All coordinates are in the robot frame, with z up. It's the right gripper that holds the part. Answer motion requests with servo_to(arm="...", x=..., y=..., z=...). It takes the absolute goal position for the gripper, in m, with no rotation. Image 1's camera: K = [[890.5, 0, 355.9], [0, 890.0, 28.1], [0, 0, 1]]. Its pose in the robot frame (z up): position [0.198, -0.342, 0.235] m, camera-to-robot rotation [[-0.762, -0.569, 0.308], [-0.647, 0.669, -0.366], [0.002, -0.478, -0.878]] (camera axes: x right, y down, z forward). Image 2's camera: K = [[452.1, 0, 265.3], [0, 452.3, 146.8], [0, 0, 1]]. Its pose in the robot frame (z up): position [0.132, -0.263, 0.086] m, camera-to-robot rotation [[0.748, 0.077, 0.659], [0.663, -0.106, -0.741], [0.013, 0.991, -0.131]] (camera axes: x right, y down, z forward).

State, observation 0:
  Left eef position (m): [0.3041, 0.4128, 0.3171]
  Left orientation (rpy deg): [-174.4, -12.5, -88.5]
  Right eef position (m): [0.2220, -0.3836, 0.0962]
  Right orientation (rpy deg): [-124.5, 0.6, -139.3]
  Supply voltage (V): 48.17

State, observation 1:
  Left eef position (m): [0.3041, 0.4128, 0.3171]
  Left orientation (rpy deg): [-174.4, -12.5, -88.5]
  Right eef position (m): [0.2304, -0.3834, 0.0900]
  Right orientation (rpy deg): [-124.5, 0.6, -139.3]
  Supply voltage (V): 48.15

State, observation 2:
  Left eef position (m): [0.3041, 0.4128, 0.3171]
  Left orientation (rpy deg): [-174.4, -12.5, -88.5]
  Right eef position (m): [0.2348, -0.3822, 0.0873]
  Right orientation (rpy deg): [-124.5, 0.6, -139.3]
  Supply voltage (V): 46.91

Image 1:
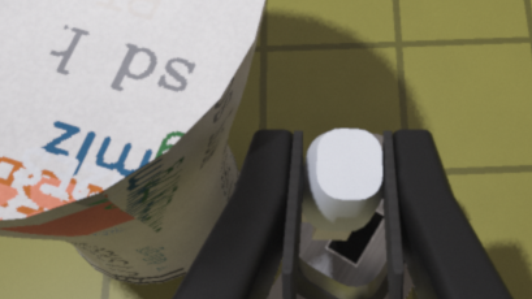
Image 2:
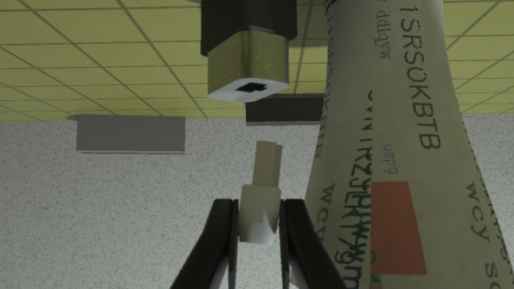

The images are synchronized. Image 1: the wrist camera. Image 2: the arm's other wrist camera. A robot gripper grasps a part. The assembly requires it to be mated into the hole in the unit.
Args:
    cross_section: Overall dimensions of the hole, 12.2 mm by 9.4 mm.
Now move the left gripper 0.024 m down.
servo_to(arm="left", x=0.3041, y=0.4128, z=0.2931)
